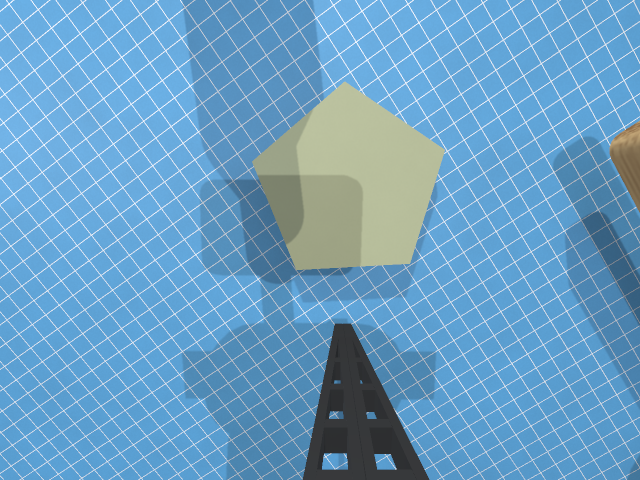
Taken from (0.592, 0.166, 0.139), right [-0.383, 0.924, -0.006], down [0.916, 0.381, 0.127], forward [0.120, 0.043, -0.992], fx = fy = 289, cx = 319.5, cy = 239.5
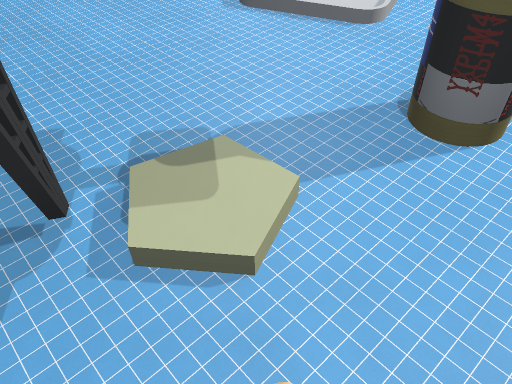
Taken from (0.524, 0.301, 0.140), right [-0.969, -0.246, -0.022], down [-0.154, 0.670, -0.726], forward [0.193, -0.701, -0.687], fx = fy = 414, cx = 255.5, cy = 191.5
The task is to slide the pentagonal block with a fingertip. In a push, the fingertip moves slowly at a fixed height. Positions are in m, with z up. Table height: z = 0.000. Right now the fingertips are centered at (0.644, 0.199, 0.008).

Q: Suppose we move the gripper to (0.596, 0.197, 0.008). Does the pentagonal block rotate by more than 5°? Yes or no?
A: Yes

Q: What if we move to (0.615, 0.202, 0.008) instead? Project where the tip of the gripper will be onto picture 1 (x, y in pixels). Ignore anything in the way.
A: (374, 278)

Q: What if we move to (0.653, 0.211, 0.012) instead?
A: (359, 360)

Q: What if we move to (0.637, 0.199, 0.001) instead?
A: (347, 311)
